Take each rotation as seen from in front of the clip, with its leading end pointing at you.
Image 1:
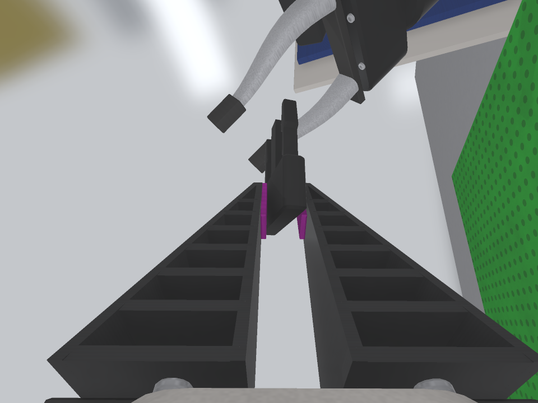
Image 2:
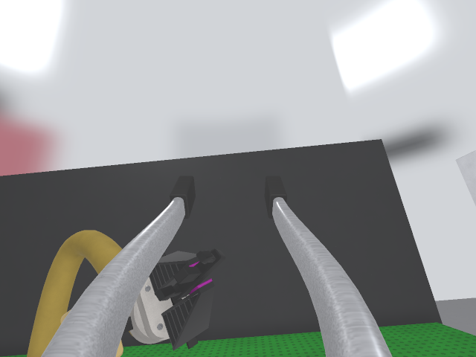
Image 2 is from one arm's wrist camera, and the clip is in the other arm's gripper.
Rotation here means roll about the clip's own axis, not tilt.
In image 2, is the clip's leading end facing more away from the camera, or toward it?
Toward

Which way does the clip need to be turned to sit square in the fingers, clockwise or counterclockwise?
Clockwise

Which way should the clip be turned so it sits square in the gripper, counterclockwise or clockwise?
Clockwise
